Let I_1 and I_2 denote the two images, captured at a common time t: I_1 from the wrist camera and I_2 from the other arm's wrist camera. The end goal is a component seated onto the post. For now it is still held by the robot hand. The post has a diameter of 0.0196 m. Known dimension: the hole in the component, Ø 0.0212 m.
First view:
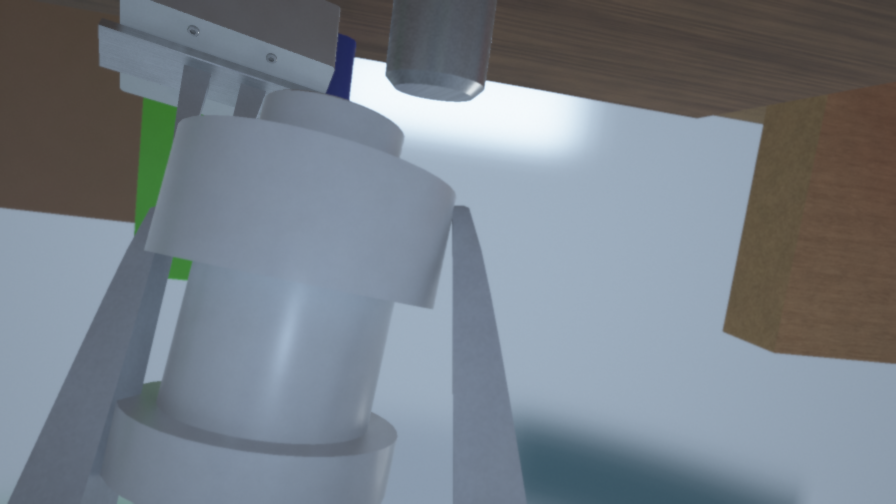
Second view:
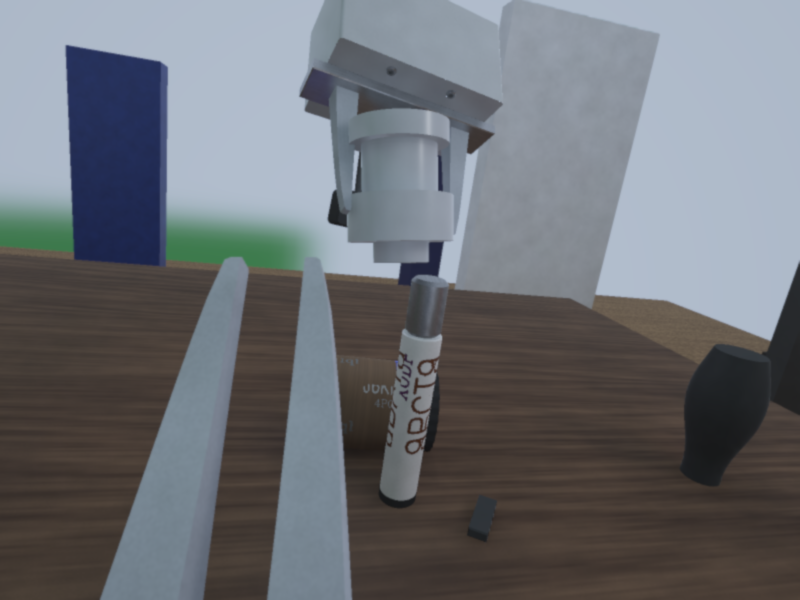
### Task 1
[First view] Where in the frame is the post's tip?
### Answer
x=433, y=93
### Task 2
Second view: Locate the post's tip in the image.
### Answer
x=430, y=278
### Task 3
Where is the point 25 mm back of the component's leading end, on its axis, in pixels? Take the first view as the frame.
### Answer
x=307, y=243
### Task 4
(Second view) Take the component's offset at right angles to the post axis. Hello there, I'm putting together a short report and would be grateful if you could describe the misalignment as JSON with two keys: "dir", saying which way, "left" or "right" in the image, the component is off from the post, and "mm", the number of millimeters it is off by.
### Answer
{"dir": "left", "mm": 16.3}
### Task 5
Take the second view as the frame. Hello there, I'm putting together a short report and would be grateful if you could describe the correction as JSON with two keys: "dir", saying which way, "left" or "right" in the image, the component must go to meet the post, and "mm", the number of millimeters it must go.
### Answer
{"dir": "right", "mm": 16.3}
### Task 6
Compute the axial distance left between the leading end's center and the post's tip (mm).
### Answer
7.7 mm
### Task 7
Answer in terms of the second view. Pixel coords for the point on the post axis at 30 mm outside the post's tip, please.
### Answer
x=439, y=220
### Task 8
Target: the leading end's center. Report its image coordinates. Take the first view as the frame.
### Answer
x=336, y=120
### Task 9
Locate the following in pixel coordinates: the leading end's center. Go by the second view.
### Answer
x=400, y=262
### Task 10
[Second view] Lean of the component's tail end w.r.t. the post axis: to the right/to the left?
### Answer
Left
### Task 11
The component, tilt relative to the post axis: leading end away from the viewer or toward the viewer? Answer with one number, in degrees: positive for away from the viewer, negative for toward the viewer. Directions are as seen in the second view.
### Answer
-9
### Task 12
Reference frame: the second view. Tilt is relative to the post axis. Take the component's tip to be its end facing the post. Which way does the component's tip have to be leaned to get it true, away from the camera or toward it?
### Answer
Away
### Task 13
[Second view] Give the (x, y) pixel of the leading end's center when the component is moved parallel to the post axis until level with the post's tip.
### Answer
x=398, y=277
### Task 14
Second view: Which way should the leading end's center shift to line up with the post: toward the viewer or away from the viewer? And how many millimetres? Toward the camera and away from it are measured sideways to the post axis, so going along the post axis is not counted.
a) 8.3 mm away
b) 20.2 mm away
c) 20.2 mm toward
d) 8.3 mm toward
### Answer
a
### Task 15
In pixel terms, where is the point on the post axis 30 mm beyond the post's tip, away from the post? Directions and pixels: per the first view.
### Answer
x=414, y=244
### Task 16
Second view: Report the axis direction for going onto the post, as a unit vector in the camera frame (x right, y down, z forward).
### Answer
[-0.13, 0.96, 0.26]
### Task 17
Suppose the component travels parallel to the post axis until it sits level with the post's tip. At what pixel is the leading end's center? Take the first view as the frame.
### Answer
x=341, y=80
